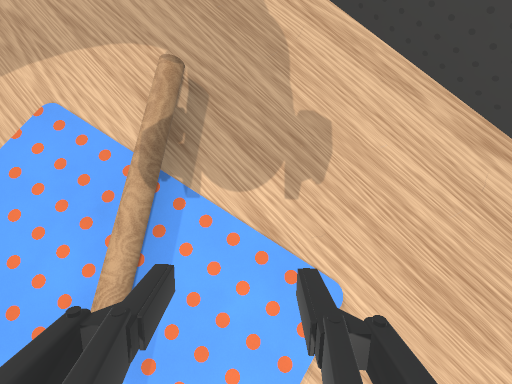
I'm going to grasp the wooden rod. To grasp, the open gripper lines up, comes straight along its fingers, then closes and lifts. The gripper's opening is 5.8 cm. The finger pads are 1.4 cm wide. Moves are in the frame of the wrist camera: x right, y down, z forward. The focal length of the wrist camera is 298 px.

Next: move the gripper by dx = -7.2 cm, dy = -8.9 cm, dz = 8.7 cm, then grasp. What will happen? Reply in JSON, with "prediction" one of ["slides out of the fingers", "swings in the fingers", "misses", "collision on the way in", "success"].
{"prediction": "success"}

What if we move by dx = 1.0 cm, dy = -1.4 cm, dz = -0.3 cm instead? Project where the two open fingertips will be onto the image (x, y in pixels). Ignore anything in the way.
[194, 249] and [319, 252]

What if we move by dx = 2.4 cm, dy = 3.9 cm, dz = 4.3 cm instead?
[233, 320] and [326, 322]

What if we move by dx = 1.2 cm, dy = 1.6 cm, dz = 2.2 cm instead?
[207, 296] and [312, 299]

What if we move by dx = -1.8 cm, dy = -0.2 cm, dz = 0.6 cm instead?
[142, 271] and [259, 274]

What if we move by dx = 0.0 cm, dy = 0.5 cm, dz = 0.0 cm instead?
[175, 287] and [296, 291]

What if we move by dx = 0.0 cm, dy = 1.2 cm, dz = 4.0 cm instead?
[192, 279] and [287, 281]
